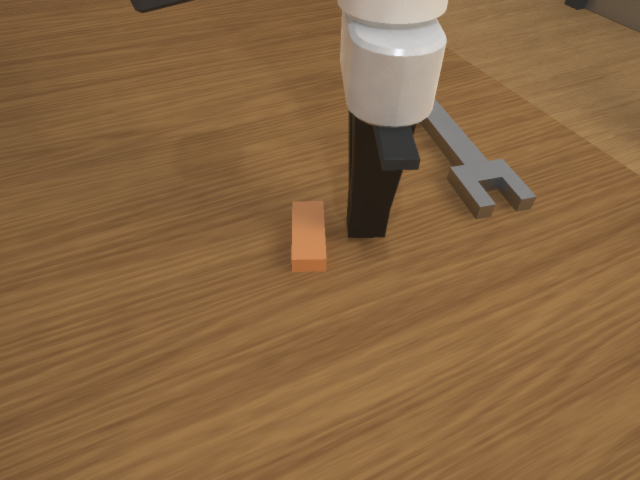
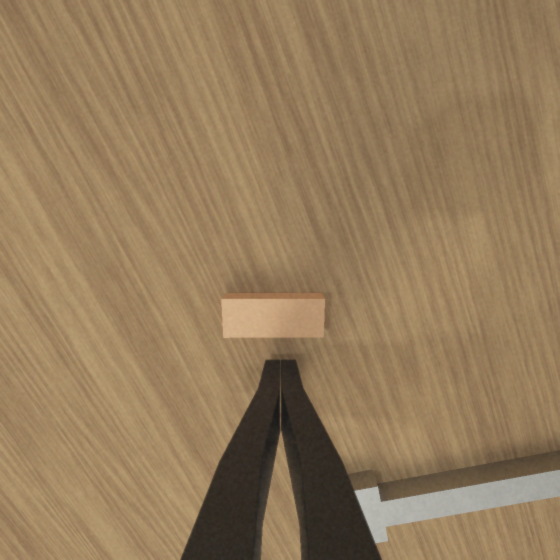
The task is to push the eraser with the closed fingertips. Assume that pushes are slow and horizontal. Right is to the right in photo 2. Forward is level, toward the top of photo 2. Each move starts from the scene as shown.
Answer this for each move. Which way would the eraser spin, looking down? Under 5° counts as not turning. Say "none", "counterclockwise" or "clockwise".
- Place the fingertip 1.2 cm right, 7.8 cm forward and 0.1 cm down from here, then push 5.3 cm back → clockwise
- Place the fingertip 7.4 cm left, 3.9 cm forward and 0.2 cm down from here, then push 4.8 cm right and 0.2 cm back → none
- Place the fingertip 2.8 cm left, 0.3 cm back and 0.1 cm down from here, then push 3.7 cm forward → clockwise
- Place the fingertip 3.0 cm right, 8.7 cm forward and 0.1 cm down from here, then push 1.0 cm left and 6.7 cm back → clockwise
